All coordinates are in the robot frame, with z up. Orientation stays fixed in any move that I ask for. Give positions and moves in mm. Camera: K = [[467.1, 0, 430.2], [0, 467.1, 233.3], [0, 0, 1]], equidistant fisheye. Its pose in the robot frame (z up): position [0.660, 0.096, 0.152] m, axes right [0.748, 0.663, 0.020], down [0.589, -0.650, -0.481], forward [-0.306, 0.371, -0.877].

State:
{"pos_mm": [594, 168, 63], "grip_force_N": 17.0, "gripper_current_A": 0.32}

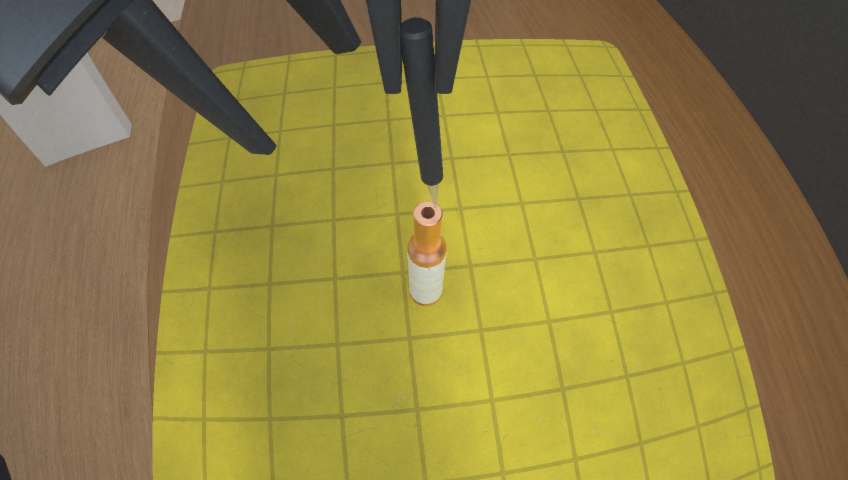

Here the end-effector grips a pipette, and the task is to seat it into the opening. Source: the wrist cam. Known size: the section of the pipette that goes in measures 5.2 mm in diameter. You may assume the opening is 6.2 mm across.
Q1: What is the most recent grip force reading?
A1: 17.0 N

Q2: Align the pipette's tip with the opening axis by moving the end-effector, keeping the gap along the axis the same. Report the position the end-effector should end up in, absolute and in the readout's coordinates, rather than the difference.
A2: [591, 166, 63]

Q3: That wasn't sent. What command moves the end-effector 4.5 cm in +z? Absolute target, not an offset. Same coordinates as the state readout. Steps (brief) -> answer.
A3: Now at [594, 168, 63]
Move by [0, 0, 45]
x: 594 + 0 = 594
y: 168 + 0 = 168
z: 63 + 45 = 108
So: [594, 168, 108]
